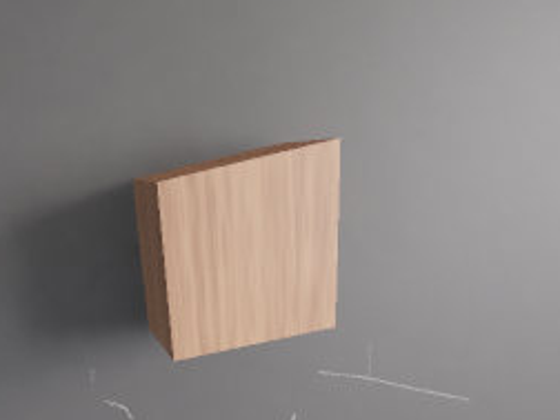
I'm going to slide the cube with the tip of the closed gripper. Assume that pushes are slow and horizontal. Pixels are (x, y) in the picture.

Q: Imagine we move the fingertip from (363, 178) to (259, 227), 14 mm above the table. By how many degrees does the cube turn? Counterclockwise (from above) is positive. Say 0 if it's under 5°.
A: 0
